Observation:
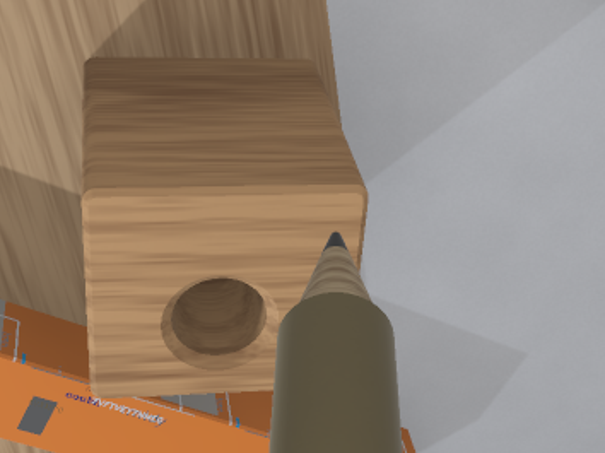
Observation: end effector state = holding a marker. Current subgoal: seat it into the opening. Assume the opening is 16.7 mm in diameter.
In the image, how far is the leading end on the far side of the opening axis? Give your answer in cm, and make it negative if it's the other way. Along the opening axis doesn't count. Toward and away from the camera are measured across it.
-1.77

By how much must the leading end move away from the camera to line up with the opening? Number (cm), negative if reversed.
1.77

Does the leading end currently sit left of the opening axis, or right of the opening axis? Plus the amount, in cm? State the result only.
Right, 2.20 cm

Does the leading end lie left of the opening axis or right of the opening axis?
Right

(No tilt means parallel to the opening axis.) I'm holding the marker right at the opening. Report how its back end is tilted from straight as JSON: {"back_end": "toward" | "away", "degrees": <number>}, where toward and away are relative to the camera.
{"back_end": "toward", "degrees": 2}

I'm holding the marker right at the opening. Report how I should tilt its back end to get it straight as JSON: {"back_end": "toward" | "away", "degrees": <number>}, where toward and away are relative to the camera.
{"back_end": "away", "degrees": 2}

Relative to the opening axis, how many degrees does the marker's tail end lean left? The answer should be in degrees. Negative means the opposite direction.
10

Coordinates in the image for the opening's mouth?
(220, 323)

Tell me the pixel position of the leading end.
(335, 236)

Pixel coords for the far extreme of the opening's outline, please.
(230, 360)

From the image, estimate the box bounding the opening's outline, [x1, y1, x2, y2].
[172, 284, 268, 361]

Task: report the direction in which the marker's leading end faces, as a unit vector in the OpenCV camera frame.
[0.00, -0.56, 0.83]

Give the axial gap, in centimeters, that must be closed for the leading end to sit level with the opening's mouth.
0.82 cm

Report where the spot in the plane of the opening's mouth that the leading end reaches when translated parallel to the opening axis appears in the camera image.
(326, 209)

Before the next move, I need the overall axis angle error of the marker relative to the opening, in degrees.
10°
